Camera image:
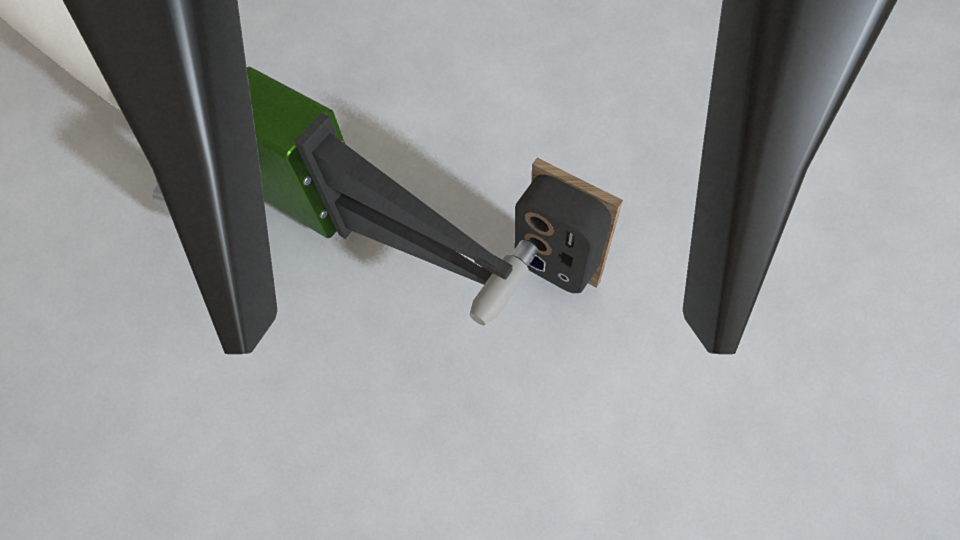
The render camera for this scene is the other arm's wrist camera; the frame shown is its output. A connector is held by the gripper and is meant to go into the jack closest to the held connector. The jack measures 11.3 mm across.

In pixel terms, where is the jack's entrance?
x=537, y=244

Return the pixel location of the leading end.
x=530, y=244

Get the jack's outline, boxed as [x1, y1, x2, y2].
[528, 237, 546, 251]

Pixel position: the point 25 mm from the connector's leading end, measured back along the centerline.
x=505, y=280

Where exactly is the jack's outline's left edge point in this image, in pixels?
x=529, y=238

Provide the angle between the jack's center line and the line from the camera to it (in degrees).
64.3

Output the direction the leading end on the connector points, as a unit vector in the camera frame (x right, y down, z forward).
[0.55, -0.75, 0.36]

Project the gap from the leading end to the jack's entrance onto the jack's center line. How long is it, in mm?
2 mm

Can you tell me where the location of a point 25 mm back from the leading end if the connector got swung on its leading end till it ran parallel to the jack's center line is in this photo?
x=505, y=280

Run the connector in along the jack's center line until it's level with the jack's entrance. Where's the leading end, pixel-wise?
x=532, y=241

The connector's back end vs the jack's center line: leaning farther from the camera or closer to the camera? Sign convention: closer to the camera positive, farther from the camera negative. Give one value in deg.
0.0
